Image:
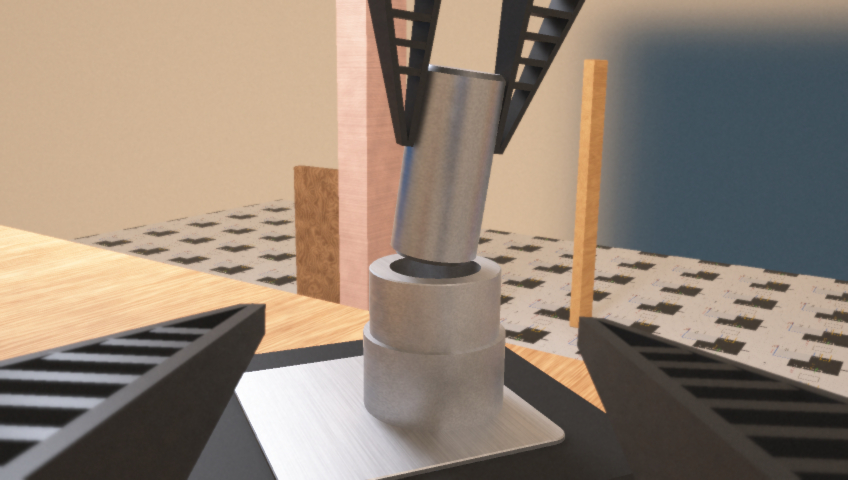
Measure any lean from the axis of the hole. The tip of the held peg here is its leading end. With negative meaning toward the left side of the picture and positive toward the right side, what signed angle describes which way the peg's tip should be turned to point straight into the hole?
+8°
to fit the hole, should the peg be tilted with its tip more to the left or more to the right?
right
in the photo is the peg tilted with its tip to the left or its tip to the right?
left
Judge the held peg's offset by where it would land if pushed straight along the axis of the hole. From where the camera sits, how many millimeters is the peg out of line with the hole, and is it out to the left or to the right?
0.9 mm, to the left
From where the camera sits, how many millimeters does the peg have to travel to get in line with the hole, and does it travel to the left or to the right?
0.9 mm, to the right
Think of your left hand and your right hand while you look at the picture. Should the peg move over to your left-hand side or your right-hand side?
It should move over to the right-hand side.
